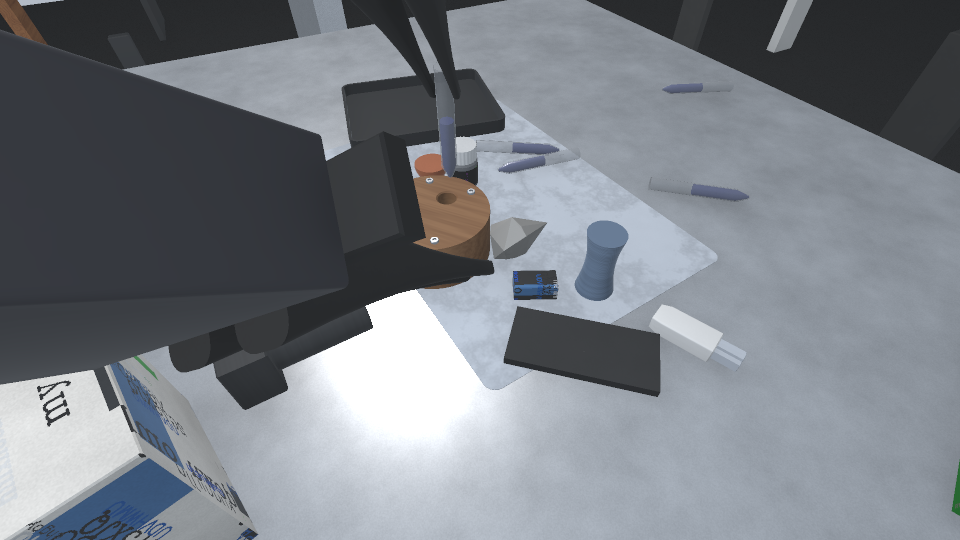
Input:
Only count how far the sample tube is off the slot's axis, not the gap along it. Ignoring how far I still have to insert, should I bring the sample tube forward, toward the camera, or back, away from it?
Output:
I should bring it forward.
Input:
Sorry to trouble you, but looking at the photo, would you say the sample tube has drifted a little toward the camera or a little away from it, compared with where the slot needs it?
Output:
away
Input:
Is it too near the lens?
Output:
No
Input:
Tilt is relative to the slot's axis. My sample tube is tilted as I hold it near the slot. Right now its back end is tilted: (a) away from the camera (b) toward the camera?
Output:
b
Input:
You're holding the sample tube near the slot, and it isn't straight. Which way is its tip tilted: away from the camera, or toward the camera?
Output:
away
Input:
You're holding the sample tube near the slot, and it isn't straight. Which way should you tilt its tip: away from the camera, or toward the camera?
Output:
toward
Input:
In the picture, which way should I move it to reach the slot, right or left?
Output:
left
